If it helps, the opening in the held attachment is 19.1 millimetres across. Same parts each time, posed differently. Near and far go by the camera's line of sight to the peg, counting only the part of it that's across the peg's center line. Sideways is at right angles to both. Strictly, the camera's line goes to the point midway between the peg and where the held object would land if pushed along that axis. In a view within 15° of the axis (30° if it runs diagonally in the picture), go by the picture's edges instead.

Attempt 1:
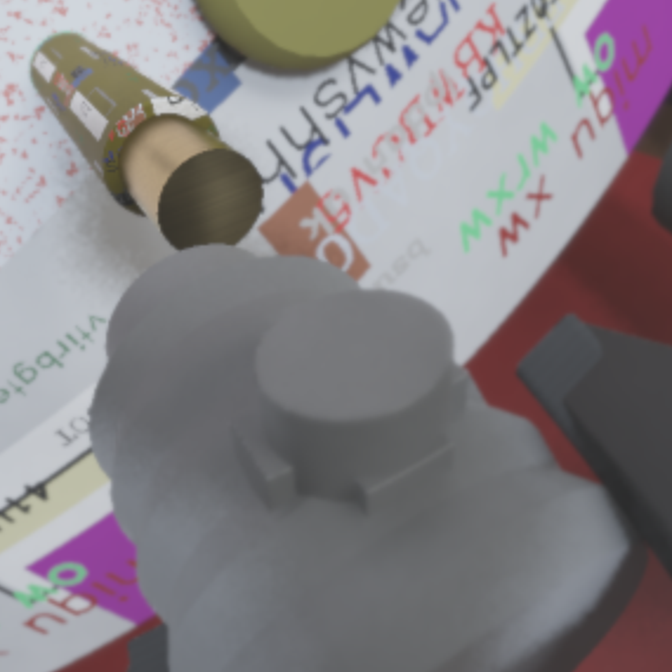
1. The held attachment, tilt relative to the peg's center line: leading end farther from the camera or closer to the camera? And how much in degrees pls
0°
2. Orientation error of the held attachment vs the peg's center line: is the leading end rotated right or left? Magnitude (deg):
0°
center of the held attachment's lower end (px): [196, 327]
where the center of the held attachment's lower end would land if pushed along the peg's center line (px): [164, 282]

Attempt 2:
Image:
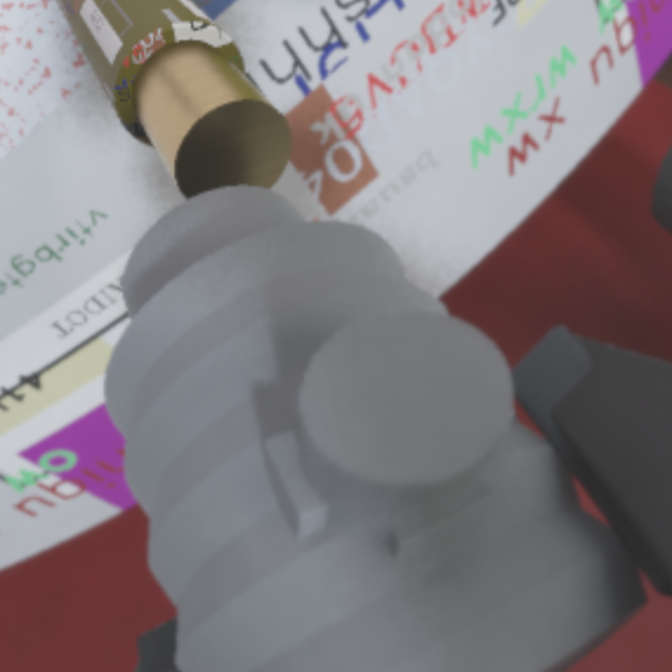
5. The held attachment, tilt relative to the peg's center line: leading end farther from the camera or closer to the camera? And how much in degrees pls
0°
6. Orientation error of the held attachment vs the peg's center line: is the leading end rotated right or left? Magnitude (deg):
0°
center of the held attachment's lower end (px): [216, 267]
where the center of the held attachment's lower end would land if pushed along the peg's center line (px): [194, 226]

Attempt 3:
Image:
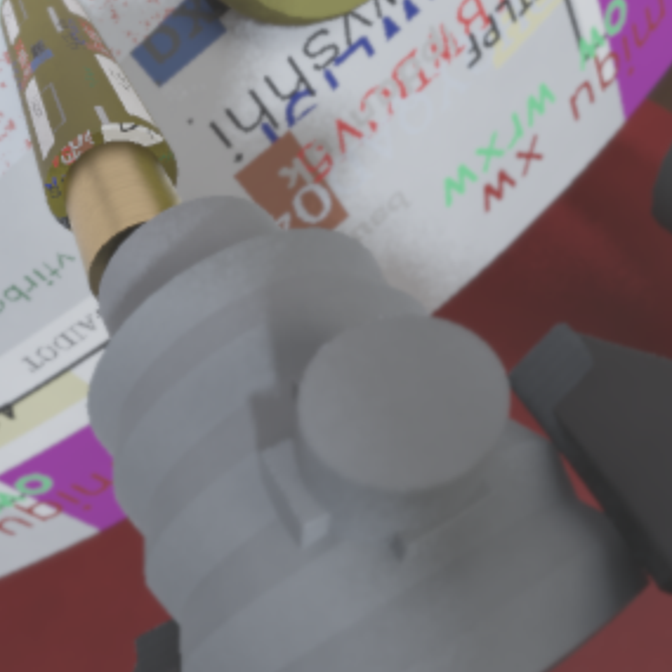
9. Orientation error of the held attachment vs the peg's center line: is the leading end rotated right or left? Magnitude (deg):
4° left
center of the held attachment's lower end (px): [192, 278]
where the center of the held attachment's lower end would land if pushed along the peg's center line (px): [174, 243]

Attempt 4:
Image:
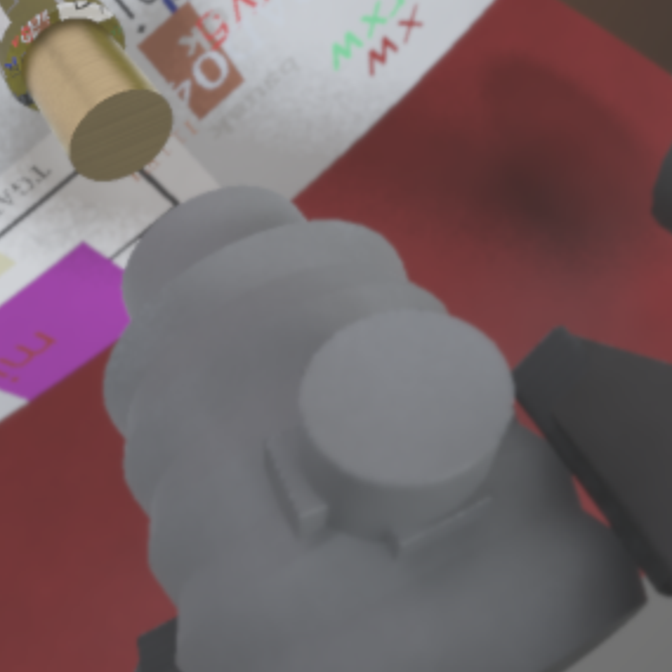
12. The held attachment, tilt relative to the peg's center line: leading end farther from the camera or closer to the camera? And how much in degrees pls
15° farther
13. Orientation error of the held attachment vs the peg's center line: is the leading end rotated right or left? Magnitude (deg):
4° right
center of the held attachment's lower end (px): [216, 267]
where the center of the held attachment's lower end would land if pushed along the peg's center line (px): [131, 148]

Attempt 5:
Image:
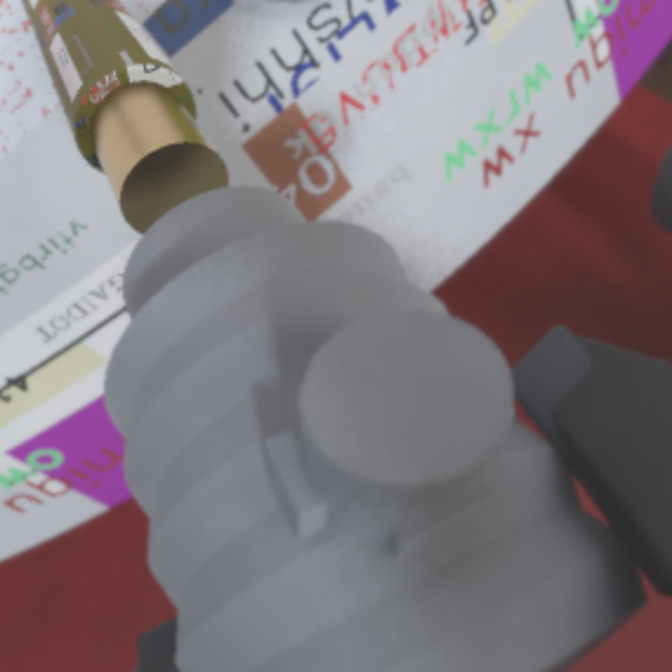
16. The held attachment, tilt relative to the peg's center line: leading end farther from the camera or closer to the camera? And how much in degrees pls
0°
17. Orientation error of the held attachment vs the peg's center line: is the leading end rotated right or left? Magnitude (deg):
0°
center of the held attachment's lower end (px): [216, 267]
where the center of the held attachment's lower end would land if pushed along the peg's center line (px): [175, 192]

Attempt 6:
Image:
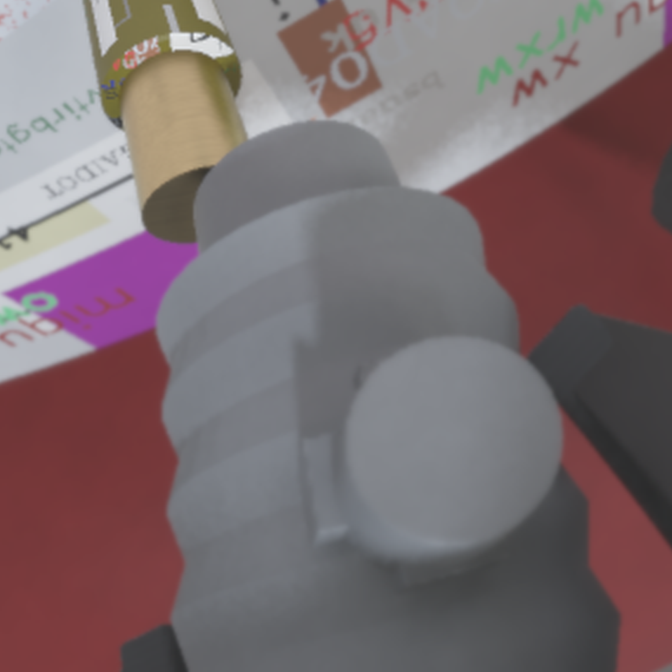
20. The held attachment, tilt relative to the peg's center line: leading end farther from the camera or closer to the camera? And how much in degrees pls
7° farther
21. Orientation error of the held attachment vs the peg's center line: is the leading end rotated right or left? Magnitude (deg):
3° right
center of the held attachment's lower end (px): [294, 197]
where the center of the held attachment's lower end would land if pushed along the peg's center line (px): [281, 162]

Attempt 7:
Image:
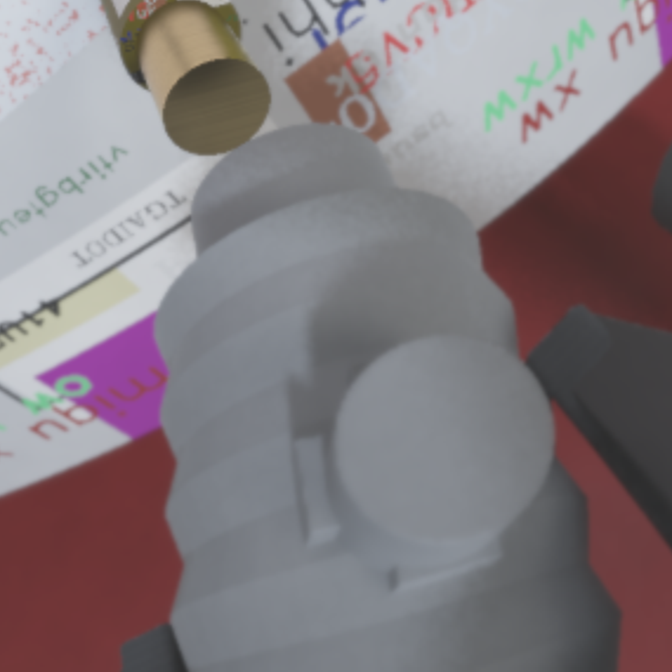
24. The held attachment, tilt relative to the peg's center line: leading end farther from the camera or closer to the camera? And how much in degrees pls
3° closer
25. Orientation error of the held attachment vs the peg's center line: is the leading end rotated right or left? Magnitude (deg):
8° right
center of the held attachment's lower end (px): [290, 201]
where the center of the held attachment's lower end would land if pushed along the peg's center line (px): [234, 100]

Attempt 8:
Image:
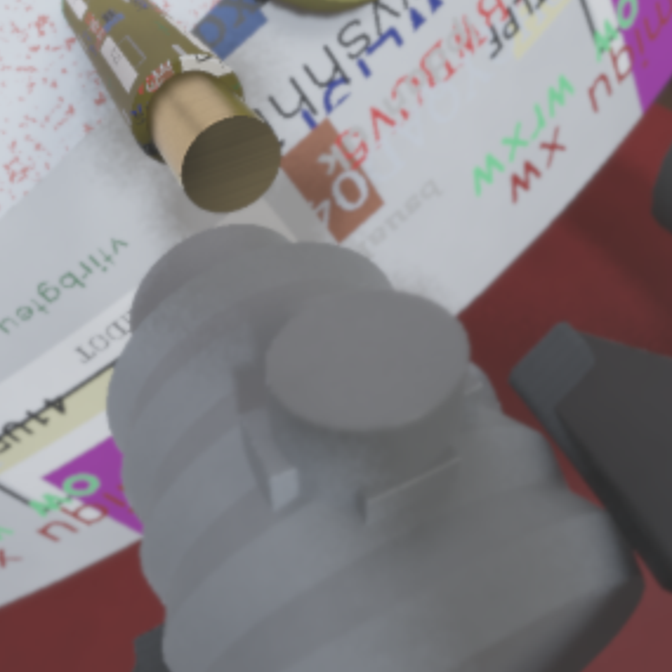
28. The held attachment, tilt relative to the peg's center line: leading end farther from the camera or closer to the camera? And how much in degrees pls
5° farther
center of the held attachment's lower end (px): [221, 306]
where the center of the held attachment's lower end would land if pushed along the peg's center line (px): [175, 222]
